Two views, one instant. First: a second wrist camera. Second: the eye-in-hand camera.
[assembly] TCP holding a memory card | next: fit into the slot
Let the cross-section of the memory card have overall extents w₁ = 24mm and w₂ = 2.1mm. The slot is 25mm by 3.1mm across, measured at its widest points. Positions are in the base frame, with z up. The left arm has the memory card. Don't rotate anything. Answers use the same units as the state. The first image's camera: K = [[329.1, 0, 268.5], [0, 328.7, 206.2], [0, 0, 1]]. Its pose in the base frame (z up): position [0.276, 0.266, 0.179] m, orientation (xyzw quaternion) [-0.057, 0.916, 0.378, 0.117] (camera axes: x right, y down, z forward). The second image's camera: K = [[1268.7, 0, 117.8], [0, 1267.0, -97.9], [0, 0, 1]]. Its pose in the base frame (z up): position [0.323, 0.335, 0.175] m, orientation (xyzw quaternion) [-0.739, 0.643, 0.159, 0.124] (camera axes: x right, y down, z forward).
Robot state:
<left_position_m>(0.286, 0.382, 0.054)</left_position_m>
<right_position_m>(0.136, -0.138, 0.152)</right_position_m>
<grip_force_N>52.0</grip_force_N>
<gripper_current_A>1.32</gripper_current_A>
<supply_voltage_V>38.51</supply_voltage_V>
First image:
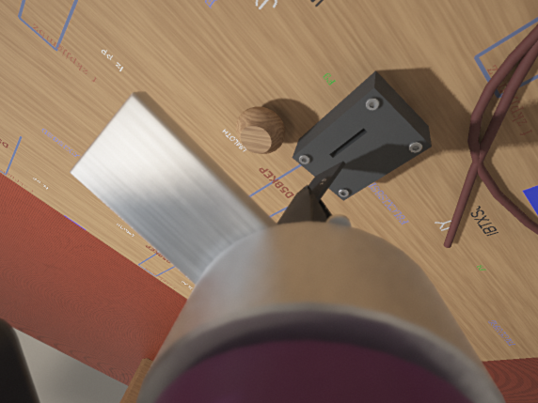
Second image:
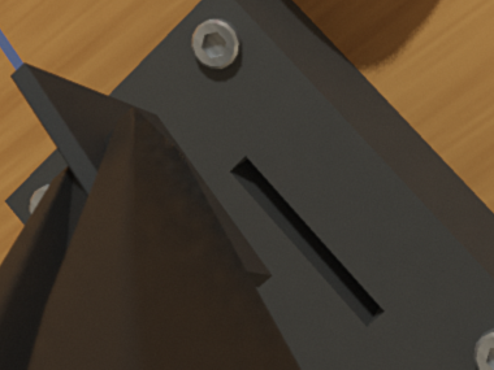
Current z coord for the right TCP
0.152
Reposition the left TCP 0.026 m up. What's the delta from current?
(0.000, 0.000, 0.026)
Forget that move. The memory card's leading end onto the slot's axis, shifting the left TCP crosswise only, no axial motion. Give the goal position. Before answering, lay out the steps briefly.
Now at (0.286, 0.382, 0.054)
Move by (-0.006, -0.009, 0.000)
x: 0.286 - 0.006 = 0.280
y: 0.382 - 0.009 = 0.373
z: 0.054 + 0.000 = 0.054
=> (0.280, 0.373, 0.054)
